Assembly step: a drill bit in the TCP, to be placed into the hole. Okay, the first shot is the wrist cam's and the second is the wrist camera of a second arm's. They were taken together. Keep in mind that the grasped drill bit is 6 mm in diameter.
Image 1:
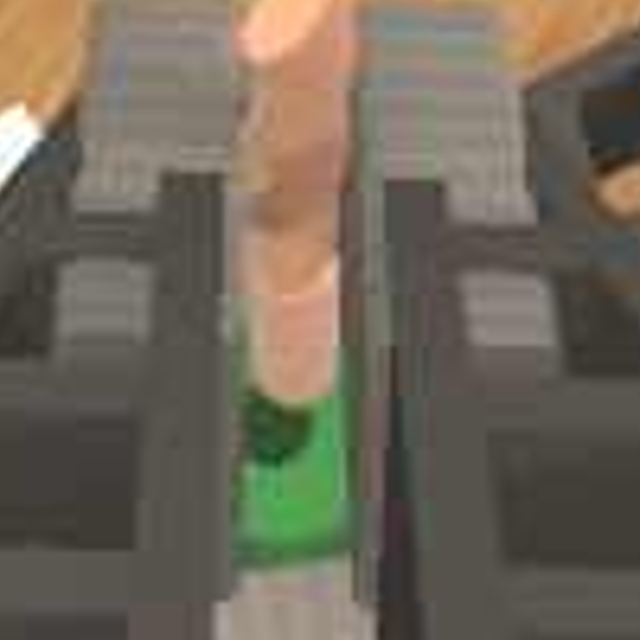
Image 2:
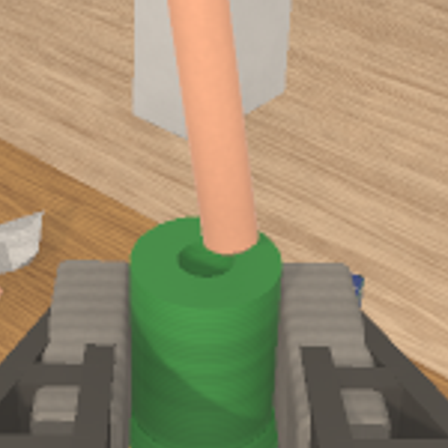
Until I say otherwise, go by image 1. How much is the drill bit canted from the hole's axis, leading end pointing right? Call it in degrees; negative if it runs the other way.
1
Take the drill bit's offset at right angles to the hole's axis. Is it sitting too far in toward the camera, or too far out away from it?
Too far out away from it
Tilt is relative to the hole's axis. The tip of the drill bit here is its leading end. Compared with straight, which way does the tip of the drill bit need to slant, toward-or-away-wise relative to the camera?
Toward the camera
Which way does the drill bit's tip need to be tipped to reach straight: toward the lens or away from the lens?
Toward the lens, by 9°.
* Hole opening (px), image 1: (269, 423)
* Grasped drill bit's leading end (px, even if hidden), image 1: (295, 366)
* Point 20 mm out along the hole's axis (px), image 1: (277, 323)
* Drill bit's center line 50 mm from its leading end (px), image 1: (292, 181)
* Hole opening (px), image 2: (205, 259)
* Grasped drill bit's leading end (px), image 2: (231, 242)
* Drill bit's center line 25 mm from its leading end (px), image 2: (201, 26)
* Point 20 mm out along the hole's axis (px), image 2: (209, 100)
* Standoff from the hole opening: 0.39 cm
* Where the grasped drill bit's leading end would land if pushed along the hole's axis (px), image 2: (230, 272)
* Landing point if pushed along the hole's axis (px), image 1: (293, 384)
